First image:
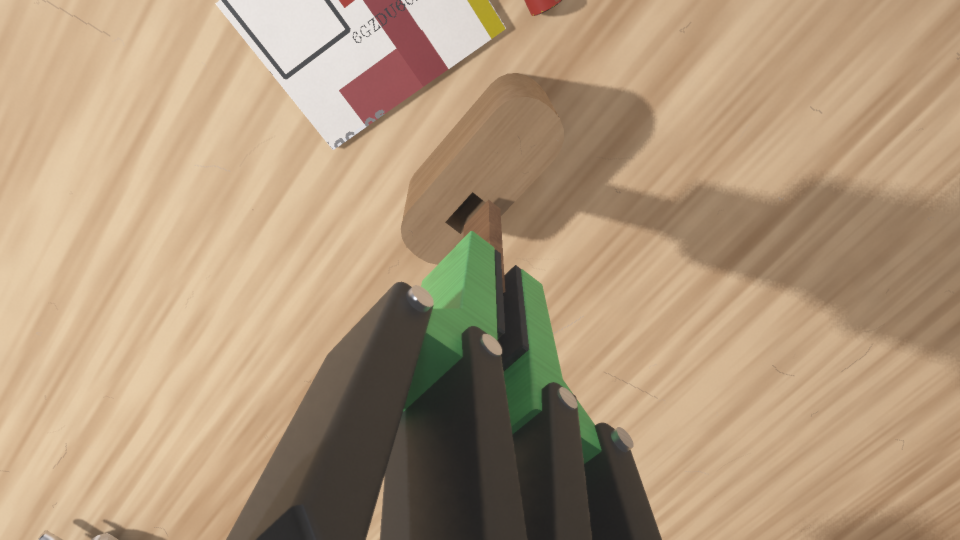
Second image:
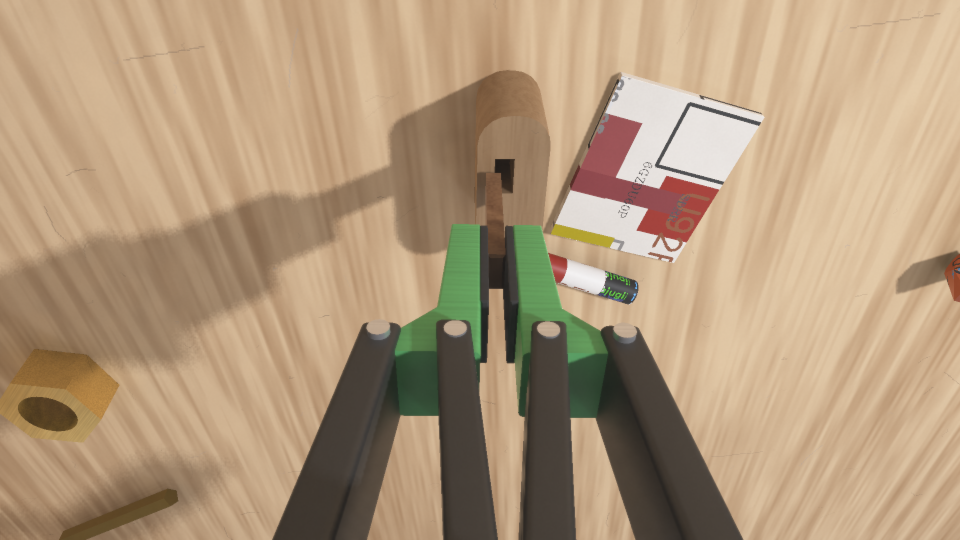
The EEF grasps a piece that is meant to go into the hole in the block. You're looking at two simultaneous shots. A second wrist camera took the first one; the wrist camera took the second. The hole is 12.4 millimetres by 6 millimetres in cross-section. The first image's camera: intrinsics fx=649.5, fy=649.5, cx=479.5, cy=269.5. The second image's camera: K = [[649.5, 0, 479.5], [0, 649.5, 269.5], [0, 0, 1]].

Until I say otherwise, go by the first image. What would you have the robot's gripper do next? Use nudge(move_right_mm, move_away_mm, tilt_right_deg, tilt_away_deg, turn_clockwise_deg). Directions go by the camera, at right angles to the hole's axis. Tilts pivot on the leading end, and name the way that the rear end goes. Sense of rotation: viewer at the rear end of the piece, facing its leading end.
nudge(-4.4, -0.3, 2, -3, 0)

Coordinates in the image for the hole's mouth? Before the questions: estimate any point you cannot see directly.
[466, 213]

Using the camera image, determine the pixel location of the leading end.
[481, 216]

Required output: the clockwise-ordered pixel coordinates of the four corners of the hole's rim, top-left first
[472, 191], [488, 204], [460, 234], [445, 222]

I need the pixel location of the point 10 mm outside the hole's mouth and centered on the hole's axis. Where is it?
[466, 227]

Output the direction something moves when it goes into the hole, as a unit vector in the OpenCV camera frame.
[-0.03, -0.46, 0.89]

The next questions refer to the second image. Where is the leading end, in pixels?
[492, 187]

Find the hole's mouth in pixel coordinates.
[504, 176]

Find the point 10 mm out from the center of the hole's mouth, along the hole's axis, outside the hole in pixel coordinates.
[505, 194]

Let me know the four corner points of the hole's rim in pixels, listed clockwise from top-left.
[495, 158], [514, 158], [512, 193], [493, 193]

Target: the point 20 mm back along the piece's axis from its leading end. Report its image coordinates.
[494, 221]

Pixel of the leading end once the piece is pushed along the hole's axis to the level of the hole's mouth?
[492, 184]

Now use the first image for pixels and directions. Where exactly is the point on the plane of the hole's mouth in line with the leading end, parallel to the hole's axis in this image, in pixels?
[481, 213]

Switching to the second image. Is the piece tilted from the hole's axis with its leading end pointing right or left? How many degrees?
1° right
